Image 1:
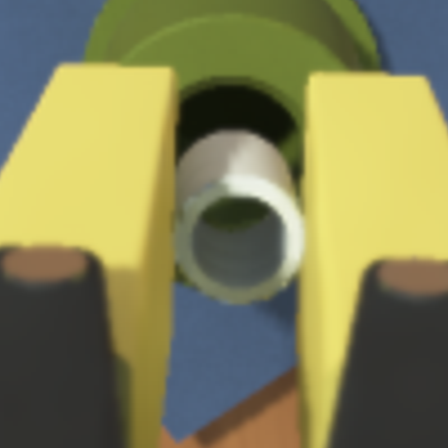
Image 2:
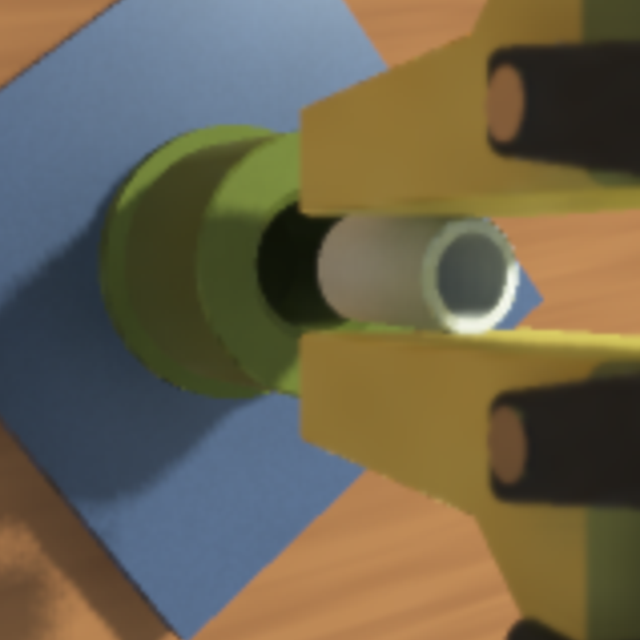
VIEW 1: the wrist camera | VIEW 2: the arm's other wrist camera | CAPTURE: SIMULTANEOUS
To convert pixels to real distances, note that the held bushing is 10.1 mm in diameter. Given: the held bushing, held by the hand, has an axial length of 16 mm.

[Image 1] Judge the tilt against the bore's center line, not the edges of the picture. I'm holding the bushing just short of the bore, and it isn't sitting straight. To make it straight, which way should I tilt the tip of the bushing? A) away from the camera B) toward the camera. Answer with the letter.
B
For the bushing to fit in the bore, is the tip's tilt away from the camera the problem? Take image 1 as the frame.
Yes
